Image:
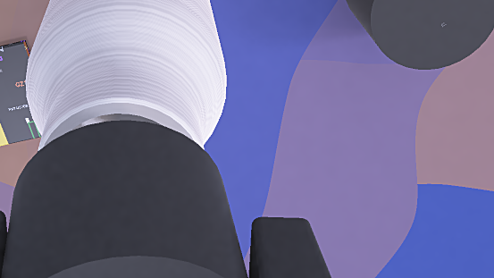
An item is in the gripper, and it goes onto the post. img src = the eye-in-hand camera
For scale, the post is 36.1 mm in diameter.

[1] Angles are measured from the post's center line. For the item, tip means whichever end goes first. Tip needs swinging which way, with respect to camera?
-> Away from the camera.
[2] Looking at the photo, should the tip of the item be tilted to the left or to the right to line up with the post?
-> To the right.
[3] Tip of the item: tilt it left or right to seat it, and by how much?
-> Right by 5°
